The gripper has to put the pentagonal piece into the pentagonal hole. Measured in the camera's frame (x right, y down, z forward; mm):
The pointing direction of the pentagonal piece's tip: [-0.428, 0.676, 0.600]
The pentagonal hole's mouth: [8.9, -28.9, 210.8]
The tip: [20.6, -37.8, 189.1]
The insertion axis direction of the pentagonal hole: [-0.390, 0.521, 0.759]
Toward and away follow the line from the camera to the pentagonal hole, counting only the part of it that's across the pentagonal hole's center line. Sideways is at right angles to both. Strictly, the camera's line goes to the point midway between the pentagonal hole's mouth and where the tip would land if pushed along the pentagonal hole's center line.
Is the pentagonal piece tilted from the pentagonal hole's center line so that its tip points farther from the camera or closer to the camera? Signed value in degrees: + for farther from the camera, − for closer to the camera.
-13

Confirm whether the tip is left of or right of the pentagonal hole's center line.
right

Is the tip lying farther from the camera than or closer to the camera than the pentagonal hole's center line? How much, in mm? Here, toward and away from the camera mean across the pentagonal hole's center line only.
closer, 3.6 mm
